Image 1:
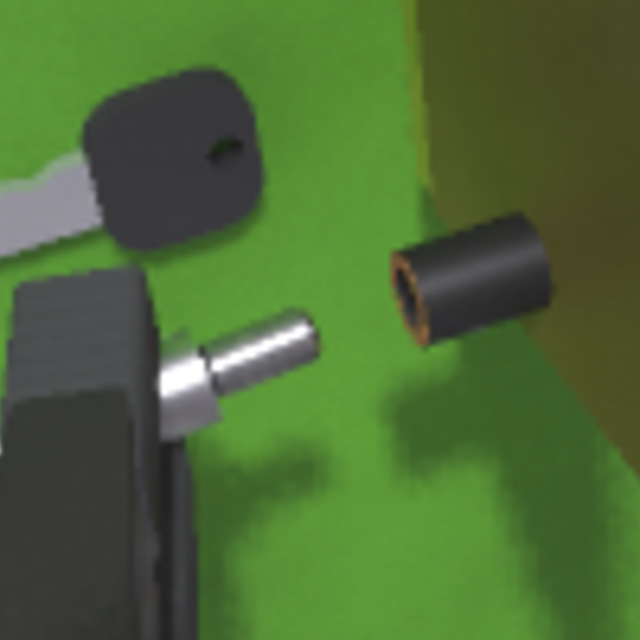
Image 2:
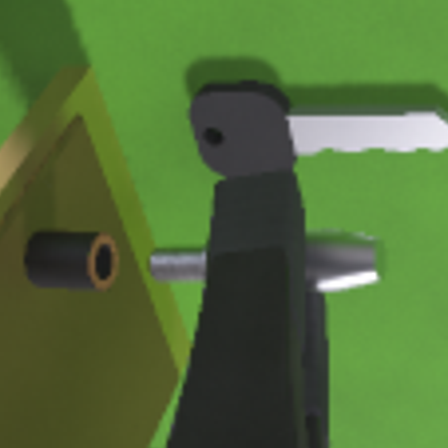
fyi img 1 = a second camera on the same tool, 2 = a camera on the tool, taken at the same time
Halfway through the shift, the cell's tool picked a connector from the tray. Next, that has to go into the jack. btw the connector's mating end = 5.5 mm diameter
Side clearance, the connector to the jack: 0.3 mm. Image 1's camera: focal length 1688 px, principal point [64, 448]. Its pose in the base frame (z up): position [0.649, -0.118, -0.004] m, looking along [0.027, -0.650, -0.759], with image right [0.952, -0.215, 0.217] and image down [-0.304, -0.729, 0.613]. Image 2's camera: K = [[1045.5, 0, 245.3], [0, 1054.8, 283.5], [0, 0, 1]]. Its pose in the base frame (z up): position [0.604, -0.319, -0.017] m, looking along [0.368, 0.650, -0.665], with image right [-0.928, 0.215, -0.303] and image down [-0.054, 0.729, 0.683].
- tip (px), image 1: [314, 330]
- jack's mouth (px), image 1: [408, 299]
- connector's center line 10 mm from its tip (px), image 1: [213, 371]
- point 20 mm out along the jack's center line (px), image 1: [203, 365]
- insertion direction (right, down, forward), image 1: [0.95, -0.30, 0.03]
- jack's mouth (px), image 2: [103, 261]
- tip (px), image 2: [154, 264]
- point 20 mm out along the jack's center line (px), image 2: [217, 268]
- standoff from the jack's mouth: 9.2 mm
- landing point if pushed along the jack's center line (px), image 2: [103, 261]
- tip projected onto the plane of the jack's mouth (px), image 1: [408, 300]
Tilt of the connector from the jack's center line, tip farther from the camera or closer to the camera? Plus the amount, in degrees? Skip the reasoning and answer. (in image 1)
closer, 3°
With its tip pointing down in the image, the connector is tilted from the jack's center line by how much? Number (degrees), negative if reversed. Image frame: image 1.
-4
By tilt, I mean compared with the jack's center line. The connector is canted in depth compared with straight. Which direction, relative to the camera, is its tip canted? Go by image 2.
Away from the camera
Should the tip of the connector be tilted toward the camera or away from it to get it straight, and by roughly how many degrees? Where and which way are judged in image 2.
Toward the camera, 4°
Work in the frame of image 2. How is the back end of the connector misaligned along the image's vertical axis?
Tilted up
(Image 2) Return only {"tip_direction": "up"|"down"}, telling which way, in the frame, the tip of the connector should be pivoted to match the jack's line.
{"tip_direction": "up"}
